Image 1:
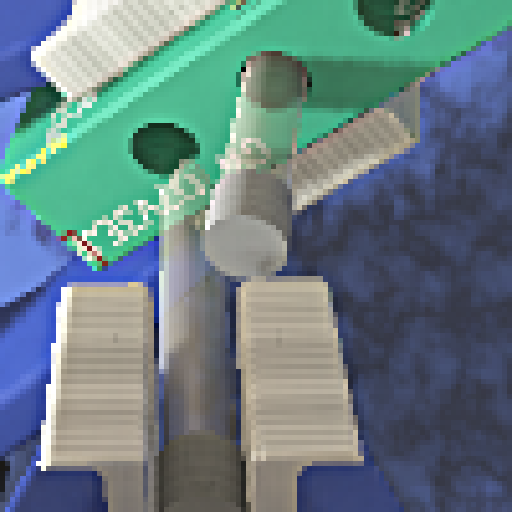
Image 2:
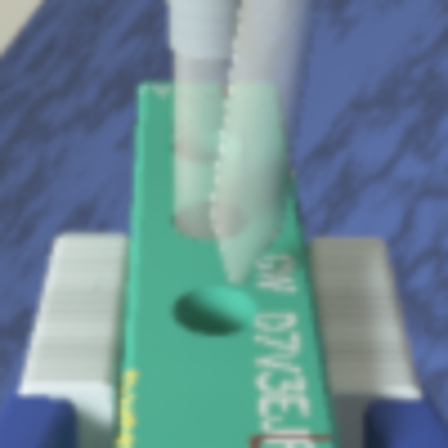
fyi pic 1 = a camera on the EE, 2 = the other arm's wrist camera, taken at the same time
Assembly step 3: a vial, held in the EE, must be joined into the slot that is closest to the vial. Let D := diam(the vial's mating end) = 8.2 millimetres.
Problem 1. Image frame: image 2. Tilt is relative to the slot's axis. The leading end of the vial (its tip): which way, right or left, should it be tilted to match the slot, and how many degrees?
Right, 8°
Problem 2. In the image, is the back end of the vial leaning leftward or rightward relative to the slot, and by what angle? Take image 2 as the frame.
Rightward, 8°
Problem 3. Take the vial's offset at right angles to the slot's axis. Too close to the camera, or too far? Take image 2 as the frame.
Too far.
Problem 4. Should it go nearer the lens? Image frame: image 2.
Yes
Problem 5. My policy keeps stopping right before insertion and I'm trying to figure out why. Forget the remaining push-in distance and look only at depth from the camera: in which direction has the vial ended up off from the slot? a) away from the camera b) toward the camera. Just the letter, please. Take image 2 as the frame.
a
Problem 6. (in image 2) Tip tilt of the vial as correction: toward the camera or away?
As correction, the tip should be tilted 7° away from the camera.
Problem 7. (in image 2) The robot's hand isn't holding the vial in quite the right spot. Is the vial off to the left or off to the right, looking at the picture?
It's off to the right.
